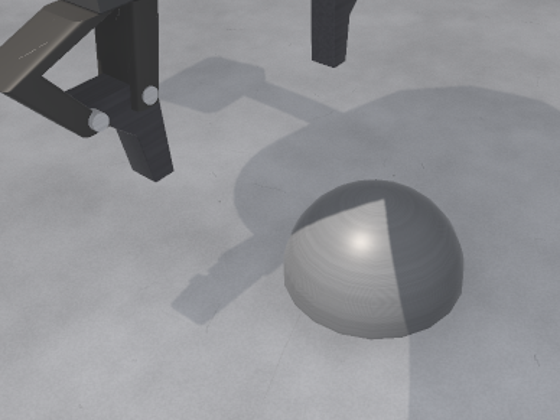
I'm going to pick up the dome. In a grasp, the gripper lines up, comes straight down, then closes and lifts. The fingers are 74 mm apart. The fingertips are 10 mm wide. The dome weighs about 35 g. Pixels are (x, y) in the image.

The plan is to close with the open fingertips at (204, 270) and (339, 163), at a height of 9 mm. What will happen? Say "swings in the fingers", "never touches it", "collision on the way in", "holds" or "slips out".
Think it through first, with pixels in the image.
Way in: clear.
Between the pads: nothing. They close 4 mm to the side of it.
Answer: never touches it
